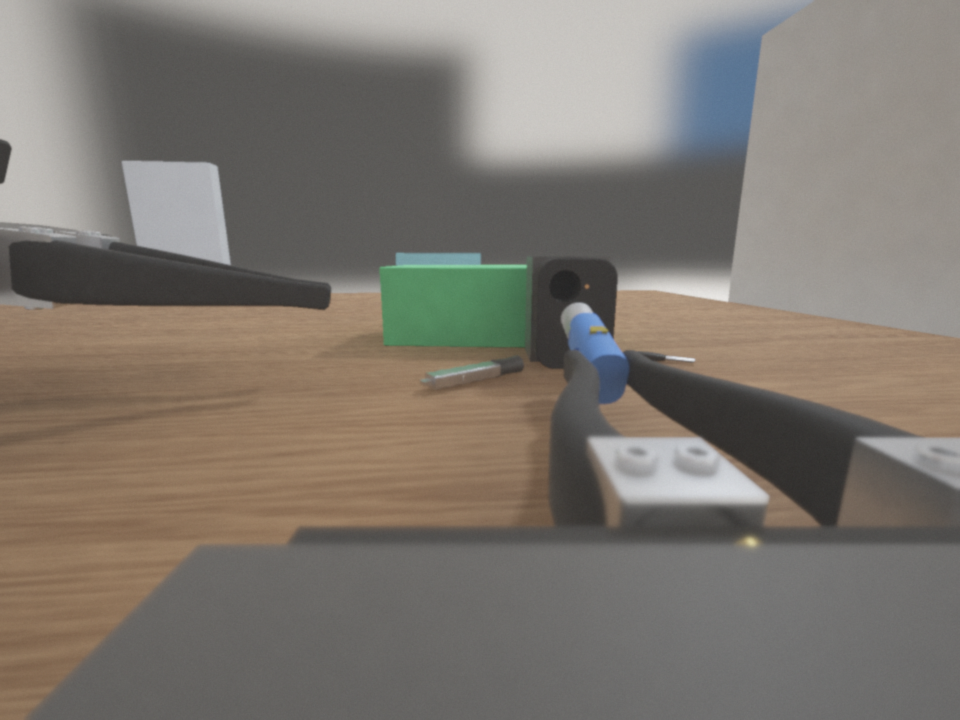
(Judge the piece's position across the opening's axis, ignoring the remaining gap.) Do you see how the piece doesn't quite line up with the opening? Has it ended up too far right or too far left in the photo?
It's ended up too far right.
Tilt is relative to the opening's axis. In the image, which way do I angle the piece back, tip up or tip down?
Tip down
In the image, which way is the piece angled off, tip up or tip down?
Tip up
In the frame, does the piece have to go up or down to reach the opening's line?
It has to go up in the frame.
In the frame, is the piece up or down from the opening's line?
It's down from the line in the frame.
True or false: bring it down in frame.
False
